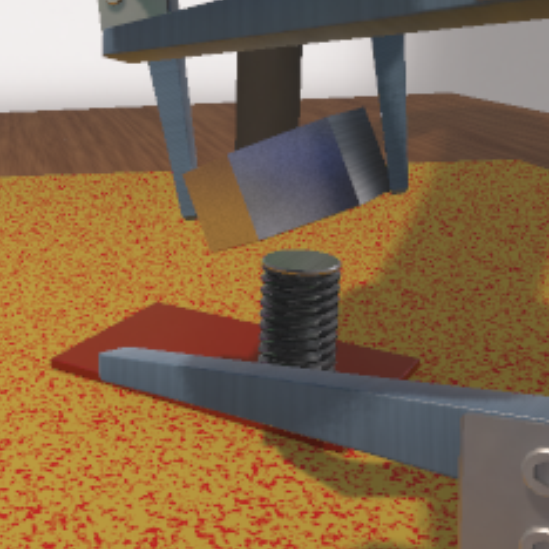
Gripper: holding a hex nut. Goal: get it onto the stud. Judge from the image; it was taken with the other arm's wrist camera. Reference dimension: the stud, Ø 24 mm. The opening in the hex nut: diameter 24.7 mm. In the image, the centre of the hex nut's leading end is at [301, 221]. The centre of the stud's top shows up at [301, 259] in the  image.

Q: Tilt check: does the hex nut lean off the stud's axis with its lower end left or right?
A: right
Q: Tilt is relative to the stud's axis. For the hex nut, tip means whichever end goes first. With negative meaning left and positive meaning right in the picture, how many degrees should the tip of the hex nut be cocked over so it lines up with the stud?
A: -22°
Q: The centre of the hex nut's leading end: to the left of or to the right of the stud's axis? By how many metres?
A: 0.0004 m left
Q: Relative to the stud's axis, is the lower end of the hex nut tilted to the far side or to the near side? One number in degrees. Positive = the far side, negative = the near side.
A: -11
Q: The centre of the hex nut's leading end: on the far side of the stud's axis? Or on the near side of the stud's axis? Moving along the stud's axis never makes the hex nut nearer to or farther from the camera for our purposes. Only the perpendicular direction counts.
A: near side
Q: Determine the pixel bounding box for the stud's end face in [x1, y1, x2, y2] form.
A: [264, 249, 339, 270]
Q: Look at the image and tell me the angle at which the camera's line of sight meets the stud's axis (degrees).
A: 73
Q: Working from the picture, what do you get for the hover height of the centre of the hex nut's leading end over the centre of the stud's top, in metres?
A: 0.0260
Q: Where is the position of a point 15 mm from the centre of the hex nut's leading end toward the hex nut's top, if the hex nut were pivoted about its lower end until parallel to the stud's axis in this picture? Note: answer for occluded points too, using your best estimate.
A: [304, 159]
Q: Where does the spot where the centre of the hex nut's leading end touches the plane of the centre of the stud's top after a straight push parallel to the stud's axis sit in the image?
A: [296, 324]
